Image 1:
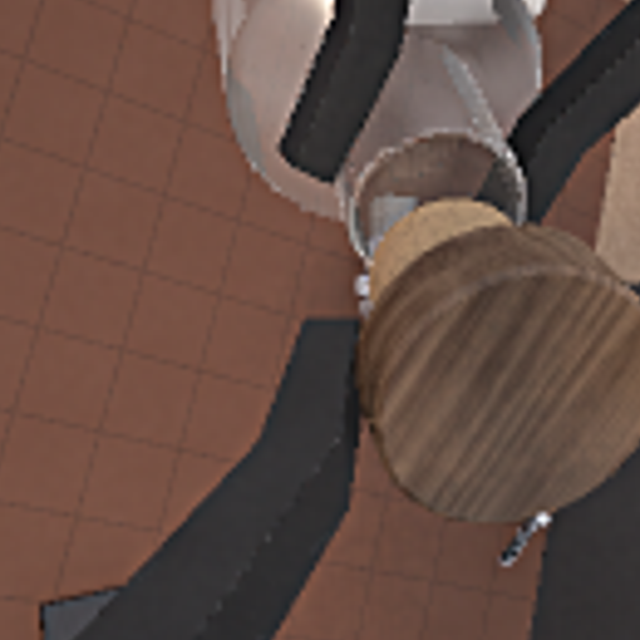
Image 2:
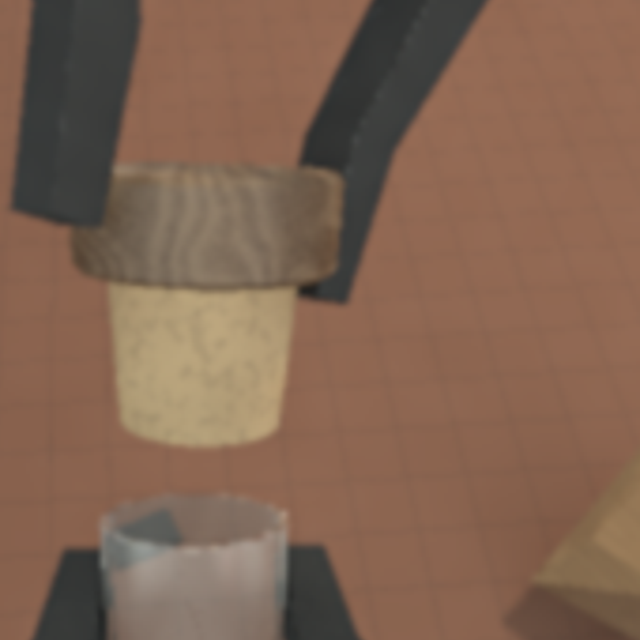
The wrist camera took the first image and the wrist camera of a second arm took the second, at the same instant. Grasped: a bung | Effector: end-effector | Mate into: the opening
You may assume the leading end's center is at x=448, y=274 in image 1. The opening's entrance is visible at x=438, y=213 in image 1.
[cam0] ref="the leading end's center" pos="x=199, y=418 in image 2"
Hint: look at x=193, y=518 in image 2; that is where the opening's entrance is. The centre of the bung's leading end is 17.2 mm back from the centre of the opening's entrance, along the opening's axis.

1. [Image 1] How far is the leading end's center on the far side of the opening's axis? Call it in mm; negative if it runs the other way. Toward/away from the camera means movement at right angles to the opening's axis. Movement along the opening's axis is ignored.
0

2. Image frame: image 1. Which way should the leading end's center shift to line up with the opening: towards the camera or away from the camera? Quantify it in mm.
0 mm

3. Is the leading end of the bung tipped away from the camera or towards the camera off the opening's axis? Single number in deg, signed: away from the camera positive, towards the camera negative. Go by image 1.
6

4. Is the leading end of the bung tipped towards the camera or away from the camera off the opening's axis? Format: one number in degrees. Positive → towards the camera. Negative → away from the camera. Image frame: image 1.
-6

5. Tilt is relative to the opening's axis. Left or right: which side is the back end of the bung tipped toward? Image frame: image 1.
Right

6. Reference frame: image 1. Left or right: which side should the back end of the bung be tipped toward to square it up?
Left

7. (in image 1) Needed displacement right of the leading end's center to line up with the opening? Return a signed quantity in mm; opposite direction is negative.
2
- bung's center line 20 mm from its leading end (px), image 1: x=483, y=334
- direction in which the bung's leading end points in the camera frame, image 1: [-0.30, -0.46, 0.84]
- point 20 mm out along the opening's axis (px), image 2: x=192, y=404
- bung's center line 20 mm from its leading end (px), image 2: x=202, y=300
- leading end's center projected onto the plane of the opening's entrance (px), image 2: x=200, y=514
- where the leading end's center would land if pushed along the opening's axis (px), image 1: x=427, y=219
